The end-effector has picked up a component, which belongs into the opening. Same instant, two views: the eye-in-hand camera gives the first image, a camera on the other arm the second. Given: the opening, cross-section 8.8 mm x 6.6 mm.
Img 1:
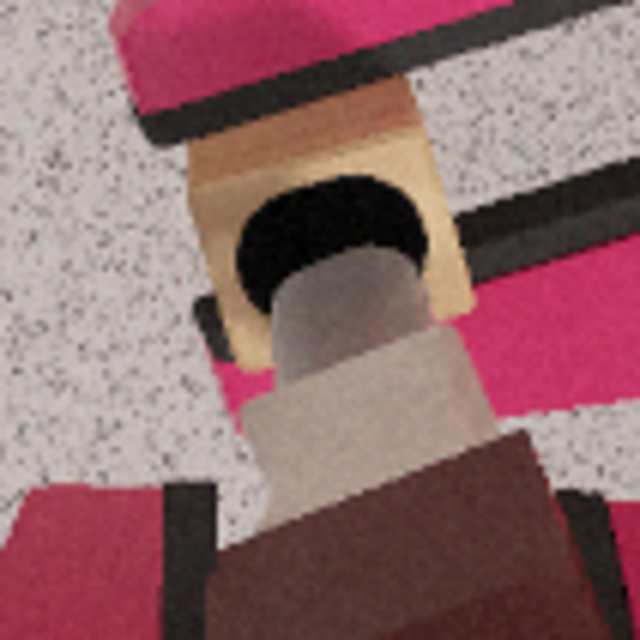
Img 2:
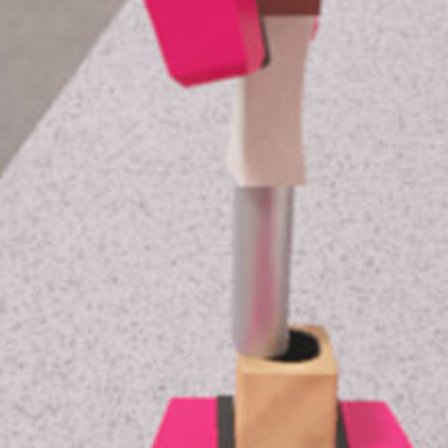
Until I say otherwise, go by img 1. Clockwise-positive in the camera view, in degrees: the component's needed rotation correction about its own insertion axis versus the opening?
7°
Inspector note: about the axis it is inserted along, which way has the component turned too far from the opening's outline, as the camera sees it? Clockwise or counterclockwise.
counterclockwise
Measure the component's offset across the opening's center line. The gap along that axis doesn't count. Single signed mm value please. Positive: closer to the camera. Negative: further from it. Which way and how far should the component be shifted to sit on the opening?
2.8
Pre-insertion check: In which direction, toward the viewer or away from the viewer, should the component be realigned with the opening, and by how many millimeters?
Toward the viewer, 2.8 mm
